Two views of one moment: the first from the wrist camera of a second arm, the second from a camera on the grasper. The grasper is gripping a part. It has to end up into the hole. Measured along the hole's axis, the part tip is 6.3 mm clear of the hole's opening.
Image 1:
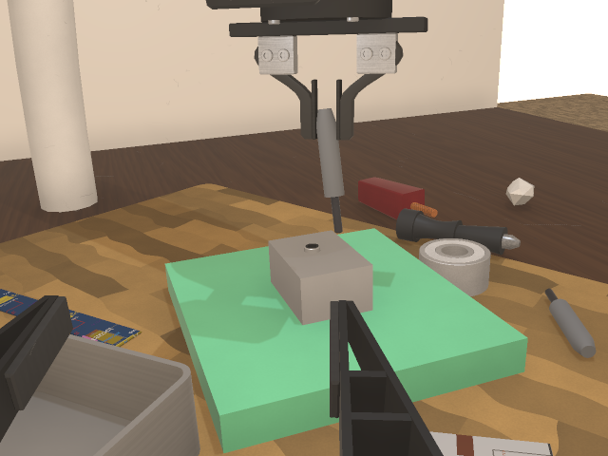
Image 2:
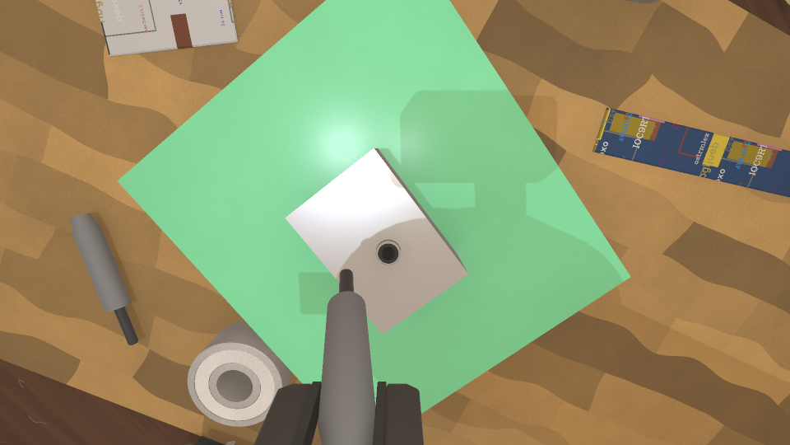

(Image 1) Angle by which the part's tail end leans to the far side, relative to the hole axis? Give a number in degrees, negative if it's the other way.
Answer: 10.4

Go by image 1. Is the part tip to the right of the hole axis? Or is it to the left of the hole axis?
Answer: right

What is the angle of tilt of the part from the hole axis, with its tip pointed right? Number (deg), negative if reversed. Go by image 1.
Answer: 4.9

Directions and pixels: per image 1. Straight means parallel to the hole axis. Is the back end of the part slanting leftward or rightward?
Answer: It slants leftward.

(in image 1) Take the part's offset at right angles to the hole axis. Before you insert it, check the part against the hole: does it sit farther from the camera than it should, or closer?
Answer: Farther
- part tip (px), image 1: (338, 232)
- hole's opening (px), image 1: (312, 246)
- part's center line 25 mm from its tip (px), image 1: (332, 181)
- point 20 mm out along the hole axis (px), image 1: (310, 206)
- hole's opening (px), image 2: (388, 253)
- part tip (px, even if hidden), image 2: (346, 273)
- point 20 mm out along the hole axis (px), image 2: (386, 275)
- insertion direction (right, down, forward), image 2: [0.00, -0.21, 0.98]
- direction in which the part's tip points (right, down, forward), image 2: [-0.13, -0.35, 0.93]
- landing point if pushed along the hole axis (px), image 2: (349, 267)
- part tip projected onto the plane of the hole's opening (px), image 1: (339, 244)

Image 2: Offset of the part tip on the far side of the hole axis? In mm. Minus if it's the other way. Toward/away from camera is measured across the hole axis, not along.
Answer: 7.3

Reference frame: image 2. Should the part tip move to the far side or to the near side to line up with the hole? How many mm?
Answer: 7.3 mm to the near side

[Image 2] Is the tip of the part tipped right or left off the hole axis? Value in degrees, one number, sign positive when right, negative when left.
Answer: -9.5

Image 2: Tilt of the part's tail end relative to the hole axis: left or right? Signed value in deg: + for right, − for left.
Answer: 9.5
